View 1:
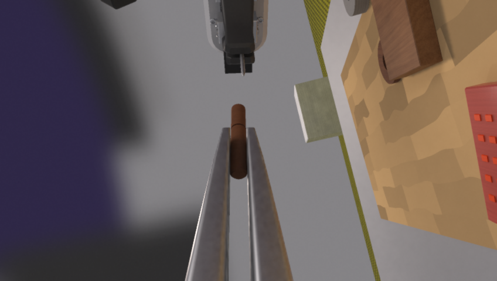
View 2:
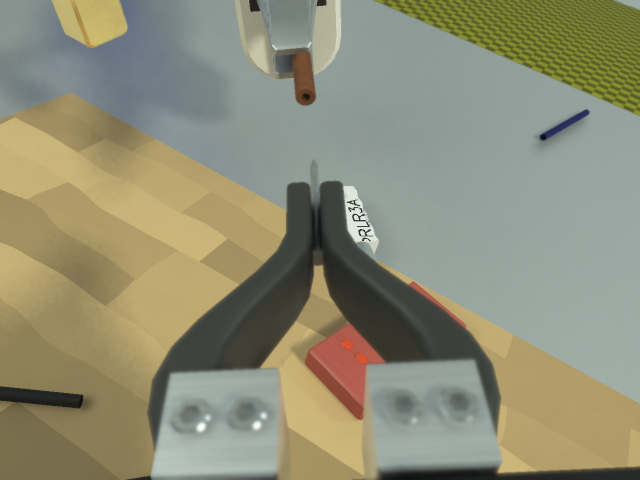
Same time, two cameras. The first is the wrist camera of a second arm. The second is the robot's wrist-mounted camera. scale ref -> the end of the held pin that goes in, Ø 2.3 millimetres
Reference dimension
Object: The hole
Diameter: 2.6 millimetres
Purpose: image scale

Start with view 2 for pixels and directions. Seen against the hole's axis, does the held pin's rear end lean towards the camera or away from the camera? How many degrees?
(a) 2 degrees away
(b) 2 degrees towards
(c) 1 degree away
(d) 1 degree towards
b
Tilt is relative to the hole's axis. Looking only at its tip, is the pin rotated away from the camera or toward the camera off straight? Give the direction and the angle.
Away from the camera, 2°
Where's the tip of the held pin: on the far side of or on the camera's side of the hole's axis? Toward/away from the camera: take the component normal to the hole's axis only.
Far side
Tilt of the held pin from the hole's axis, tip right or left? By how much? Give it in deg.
Right, 2 degrees
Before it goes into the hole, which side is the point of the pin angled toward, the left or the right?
It's angled toward the right.
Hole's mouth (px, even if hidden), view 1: (238, 108)
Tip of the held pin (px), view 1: (243, 76)
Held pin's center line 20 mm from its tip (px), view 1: (241, 55)
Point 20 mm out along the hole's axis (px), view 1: (238, 84)
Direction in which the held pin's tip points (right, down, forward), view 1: [0.06, 0.72, -0.69]
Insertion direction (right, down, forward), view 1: [0.03, 0.69, -0.72]
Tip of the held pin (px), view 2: (313, 159)
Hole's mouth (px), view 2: (305, 97)
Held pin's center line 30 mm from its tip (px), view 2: (316, 233)
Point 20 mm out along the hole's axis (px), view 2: (310, 134)
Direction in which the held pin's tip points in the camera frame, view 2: [-0.03, -0.69, 0.72]
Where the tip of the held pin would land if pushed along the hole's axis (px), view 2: (307, 105)
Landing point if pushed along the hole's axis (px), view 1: (244, 109)
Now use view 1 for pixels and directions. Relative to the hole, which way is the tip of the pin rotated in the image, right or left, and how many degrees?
Right, 2 degrees
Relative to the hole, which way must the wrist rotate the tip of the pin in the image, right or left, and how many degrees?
Left, 2 degrees
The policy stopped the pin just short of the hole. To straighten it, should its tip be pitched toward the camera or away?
Its tip should be pitched toward the camera.
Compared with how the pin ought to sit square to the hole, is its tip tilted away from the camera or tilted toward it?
Away from the camera
